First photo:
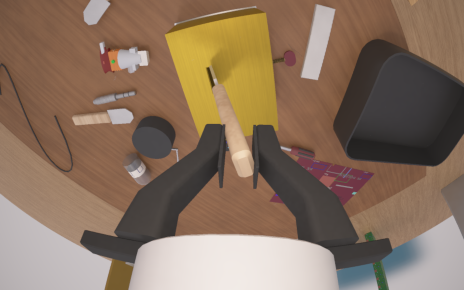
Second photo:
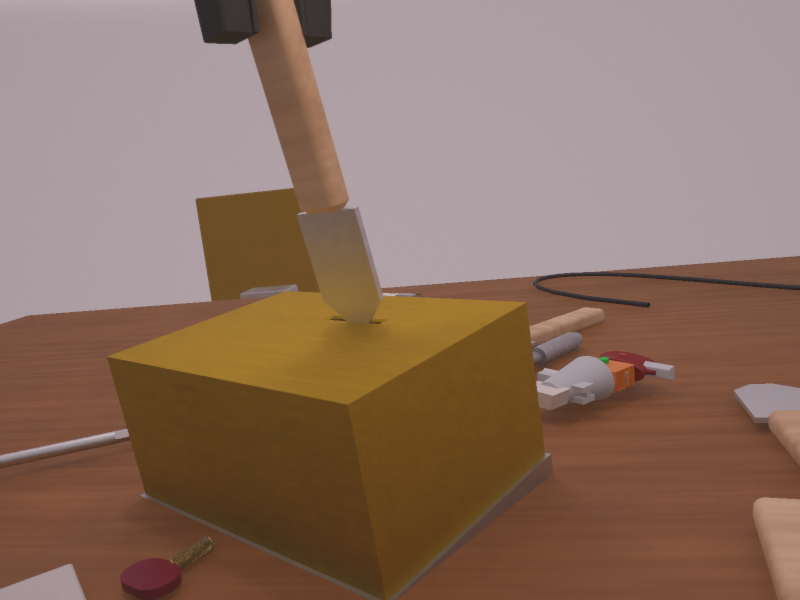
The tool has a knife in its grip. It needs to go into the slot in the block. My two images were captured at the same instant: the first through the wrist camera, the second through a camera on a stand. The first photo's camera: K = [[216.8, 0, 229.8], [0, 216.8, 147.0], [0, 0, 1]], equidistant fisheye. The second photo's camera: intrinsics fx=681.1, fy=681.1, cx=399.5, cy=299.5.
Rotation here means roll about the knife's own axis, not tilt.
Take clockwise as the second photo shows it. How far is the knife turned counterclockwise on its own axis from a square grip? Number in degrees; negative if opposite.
16

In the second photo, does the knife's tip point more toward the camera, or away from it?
Away
